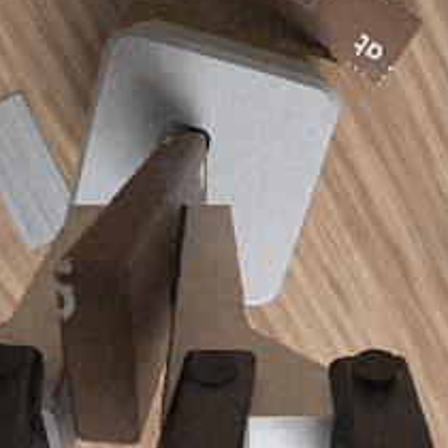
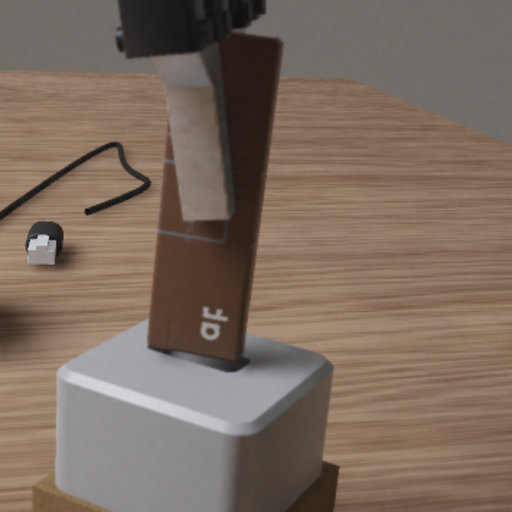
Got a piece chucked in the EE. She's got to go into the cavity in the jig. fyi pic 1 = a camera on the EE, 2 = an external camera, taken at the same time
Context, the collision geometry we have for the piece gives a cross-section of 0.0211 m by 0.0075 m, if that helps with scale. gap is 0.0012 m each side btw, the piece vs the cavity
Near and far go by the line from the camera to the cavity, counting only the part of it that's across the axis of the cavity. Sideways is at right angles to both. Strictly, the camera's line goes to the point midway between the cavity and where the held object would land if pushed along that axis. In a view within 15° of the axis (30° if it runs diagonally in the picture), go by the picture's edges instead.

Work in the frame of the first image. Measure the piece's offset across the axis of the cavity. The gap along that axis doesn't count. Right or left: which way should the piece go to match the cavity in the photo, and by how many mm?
Left, 2.9 mm
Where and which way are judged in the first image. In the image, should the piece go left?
Yes
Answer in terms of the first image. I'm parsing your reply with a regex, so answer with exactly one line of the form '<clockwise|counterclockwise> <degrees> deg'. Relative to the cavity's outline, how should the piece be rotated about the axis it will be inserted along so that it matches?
clockwise 16 deg
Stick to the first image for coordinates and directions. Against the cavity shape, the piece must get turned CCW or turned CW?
CW
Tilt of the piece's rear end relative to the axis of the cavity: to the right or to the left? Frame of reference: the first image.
left
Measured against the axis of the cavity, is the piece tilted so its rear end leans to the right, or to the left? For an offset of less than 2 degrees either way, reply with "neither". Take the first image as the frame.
left
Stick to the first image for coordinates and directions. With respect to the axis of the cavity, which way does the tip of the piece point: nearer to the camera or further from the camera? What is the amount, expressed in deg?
further, 1 degree
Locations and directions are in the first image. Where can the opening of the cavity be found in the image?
[173, 181]
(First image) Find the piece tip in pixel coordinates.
[187, 185]
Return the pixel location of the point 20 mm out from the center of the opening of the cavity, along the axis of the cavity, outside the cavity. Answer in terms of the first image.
[159, 215]
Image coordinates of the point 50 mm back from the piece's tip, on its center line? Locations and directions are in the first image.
[134, 288]
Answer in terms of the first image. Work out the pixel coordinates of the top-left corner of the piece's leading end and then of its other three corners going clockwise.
[172, 136], [201, 136], [203, 233], [174, 233]
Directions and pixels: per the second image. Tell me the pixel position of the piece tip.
[195, 350]
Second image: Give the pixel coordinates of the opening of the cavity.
[198, 353]
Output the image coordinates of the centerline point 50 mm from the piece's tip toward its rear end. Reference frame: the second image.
[220, 126]
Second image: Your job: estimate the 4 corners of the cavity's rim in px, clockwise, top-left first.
[142, 347], [165, 334], [254, 360], [233, 374]
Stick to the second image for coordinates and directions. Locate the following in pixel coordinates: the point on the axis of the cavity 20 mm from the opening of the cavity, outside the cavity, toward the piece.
[204, 270]
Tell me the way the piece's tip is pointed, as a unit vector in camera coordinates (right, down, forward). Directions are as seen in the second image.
[-0.10, 0.94, 0.33]
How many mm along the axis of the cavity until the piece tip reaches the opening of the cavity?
2.2 mm
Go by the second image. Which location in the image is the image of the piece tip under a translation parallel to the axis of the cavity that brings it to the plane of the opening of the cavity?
[194, 358]
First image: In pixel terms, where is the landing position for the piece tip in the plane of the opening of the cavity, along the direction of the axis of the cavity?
[188, 182]
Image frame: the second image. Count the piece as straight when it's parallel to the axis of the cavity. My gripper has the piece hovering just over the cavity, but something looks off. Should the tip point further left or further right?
Further right.
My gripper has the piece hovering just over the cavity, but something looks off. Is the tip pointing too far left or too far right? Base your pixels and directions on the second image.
Too far left.
